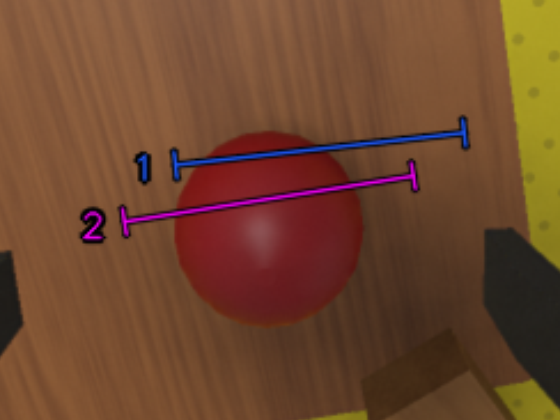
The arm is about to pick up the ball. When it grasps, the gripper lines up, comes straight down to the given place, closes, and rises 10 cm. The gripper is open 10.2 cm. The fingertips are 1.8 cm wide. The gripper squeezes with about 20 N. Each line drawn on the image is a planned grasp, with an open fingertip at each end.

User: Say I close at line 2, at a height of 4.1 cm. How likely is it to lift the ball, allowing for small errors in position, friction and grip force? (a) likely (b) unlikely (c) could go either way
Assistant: a
